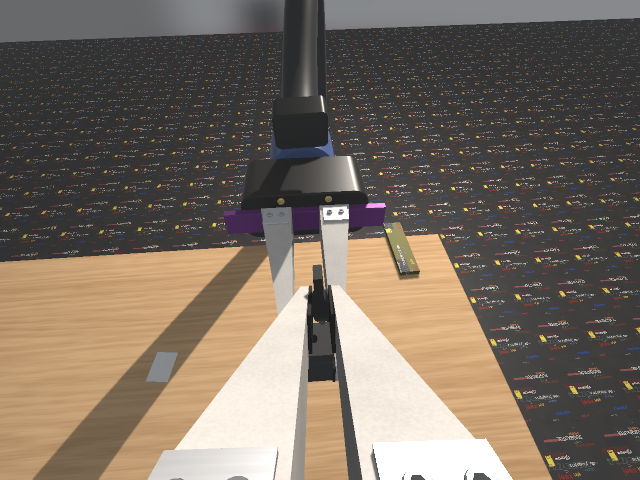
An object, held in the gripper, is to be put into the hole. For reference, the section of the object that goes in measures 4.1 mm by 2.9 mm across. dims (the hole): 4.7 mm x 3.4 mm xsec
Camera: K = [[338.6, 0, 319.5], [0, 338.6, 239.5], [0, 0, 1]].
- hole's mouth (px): (313, 338)
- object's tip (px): (322, 323)
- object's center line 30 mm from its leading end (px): (317, 276)
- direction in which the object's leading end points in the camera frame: [0.06, 0.78, 0.63]
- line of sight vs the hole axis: 35°
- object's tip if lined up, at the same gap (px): (312, 323)
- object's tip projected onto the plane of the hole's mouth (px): (322, 338)
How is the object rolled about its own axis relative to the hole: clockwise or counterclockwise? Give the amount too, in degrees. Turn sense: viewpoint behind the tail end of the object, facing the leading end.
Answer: Can't tell exactly from this view: probably between 14° clockwise and 18° counterclockwise. I'd look again from closer, or from another side.
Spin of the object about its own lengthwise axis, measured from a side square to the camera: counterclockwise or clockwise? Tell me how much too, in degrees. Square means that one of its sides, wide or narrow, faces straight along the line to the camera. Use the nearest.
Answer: Unclear from this view: somewhere between 27° clockwise and 5° counterclockwise. A closer look or another angle would help.
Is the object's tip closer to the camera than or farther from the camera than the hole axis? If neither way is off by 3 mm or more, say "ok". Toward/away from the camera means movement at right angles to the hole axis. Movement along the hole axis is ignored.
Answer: ok
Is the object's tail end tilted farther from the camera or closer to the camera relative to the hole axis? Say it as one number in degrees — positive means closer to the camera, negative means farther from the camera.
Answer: 0
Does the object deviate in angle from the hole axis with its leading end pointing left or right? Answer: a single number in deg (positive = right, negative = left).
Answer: 3
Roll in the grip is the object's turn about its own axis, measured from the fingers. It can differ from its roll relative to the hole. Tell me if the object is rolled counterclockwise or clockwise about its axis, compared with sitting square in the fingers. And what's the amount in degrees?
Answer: Can't tell exactly from this view: probably between 14° clockwise and 18° counterclockwise. I'd look again from closer, or from another side.
